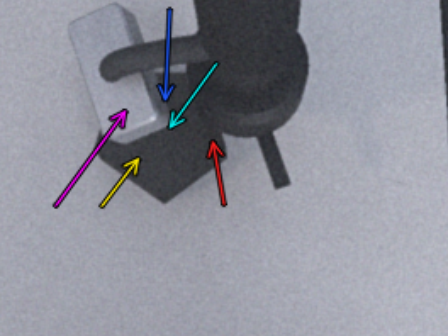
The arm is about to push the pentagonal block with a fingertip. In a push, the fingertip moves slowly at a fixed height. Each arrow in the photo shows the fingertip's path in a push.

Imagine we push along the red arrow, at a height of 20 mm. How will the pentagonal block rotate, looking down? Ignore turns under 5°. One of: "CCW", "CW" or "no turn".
CCW
